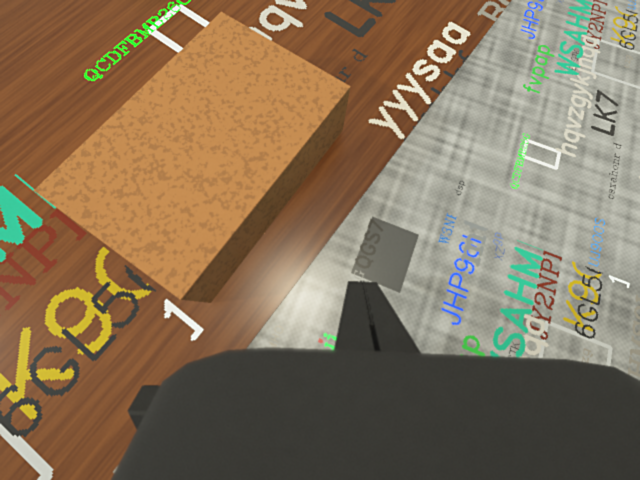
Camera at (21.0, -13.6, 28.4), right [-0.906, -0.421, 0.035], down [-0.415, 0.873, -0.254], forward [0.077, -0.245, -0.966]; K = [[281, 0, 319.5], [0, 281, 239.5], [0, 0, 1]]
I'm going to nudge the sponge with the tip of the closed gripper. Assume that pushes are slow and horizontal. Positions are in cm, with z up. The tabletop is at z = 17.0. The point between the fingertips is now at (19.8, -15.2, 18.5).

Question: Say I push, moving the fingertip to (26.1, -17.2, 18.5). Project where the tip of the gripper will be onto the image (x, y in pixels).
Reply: (232, 170)

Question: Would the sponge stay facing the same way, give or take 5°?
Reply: Yes.

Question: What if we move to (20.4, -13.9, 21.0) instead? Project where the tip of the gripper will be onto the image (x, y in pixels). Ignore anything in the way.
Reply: (338, 315)

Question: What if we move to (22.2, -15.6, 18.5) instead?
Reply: (305, 248)
